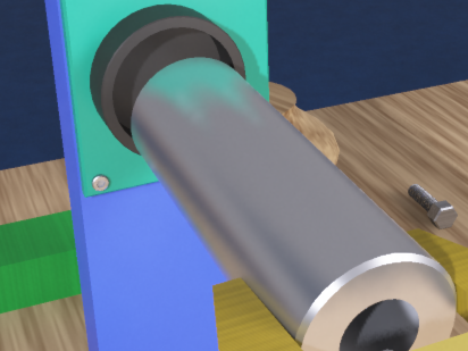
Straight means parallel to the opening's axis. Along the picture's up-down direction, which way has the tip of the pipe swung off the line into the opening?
Upward
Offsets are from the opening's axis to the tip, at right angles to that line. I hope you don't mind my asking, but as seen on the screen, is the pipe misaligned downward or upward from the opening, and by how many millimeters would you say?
Downward, 4.0 mm
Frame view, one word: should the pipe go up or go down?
up
